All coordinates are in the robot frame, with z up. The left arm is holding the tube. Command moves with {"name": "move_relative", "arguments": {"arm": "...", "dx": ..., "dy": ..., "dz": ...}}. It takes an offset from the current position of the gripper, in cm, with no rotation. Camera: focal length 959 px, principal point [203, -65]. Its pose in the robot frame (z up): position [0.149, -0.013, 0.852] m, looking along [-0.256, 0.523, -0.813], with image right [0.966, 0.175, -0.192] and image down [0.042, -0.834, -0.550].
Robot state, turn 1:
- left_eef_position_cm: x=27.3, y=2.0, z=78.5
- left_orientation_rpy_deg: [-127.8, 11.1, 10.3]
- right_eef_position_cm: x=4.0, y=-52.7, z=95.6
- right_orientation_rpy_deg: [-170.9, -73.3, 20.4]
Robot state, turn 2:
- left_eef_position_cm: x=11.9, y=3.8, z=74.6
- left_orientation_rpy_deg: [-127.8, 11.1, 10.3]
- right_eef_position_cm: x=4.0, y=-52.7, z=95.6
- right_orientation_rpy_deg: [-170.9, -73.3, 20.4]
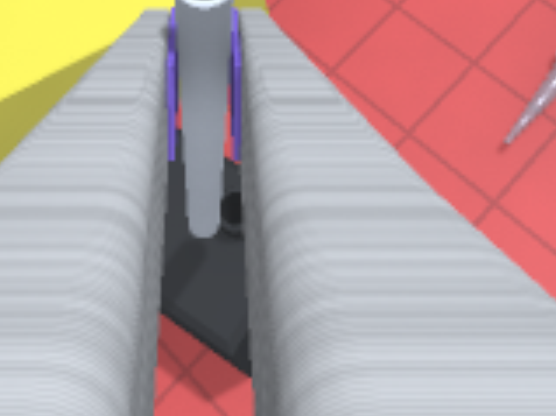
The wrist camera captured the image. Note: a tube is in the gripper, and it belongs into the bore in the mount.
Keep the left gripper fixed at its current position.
{"name": "move_relative", "arguments": {"arm": "left", "dx": 0.0, "dy": 0.0, "dz": 0.0}}
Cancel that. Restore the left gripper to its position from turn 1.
{"name": "move_relative", "arguments": {"arm": "left", "dx": 15.4, "dy": -1.8, "dz": 3.9}}
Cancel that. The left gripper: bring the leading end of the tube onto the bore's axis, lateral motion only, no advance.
{"name": "move_relative", "arguments": {"arm": "left", "dx": 0.5, "dy": 0.6, "dz": 0.0}}
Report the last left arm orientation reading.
[-127.8, 11.1, 10.3]
